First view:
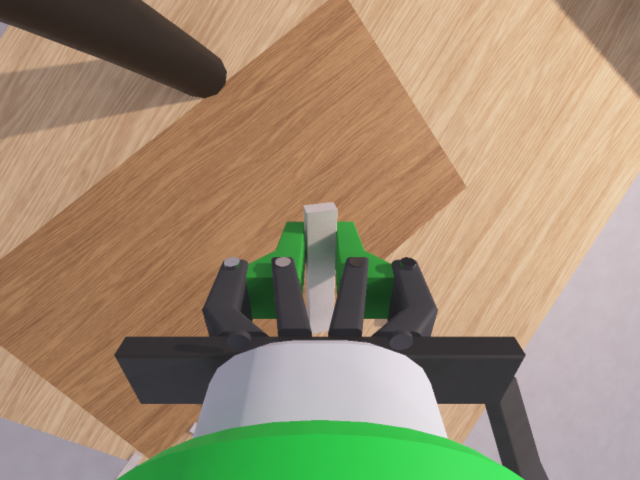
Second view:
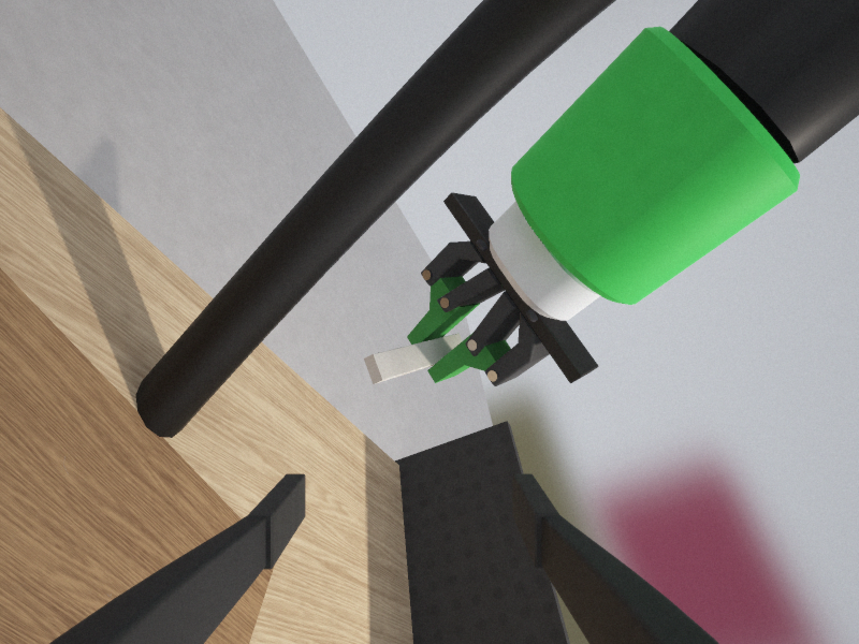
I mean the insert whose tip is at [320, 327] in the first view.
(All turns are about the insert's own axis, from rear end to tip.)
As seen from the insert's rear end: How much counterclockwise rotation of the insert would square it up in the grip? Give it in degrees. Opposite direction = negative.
-14

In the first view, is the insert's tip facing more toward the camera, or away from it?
Away

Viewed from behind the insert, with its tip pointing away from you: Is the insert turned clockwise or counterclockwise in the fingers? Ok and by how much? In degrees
Counterclockwise, 14°

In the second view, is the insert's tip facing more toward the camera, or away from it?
Toward

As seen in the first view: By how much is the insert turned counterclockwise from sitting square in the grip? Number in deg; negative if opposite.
+14
